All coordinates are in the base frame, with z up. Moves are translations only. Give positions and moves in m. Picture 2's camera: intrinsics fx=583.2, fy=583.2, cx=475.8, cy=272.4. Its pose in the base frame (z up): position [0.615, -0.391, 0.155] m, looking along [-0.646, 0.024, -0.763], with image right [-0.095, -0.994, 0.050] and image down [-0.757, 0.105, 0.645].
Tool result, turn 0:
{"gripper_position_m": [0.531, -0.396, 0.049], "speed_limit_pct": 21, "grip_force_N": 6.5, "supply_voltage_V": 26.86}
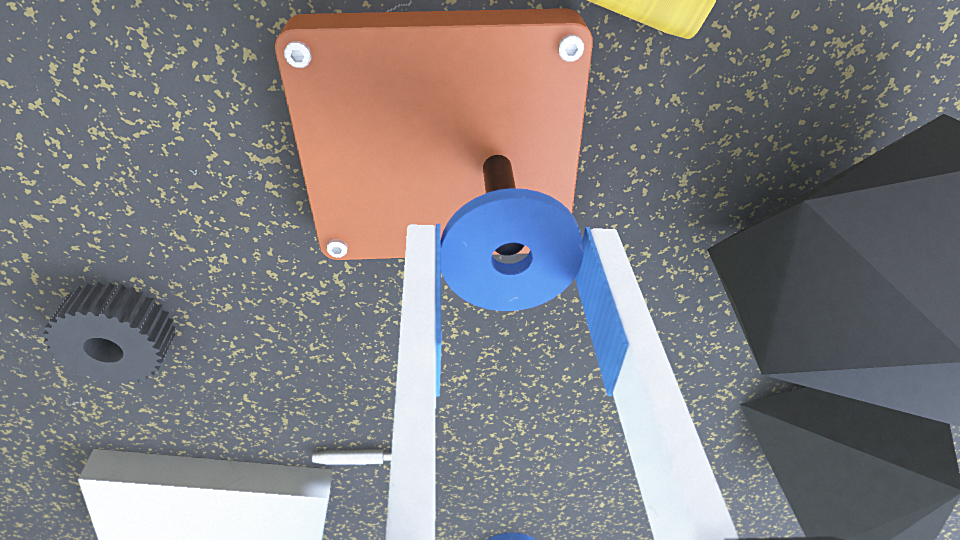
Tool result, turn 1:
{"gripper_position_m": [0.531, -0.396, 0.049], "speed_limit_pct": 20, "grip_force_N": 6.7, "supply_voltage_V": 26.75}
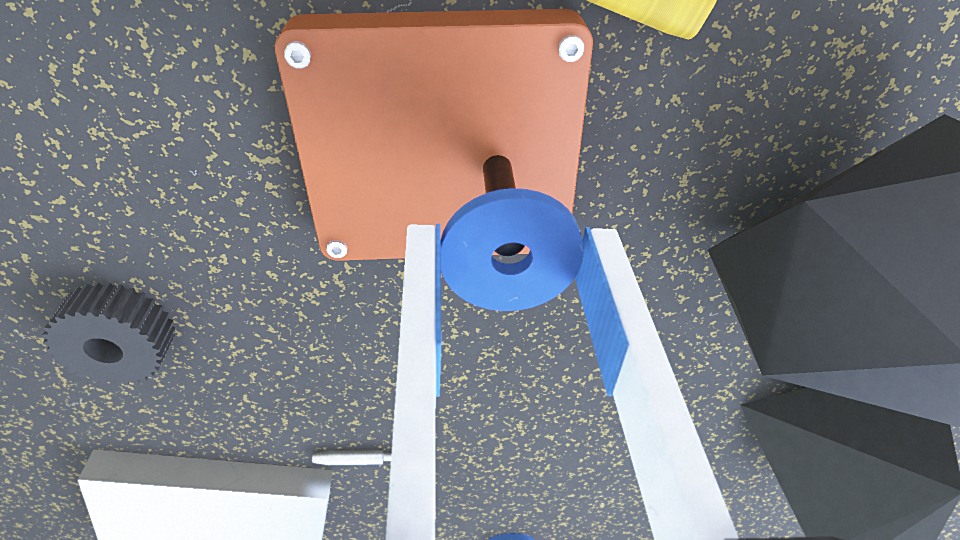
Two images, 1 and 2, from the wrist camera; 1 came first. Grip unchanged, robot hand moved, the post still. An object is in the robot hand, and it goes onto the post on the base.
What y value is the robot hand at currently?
-0.396 m
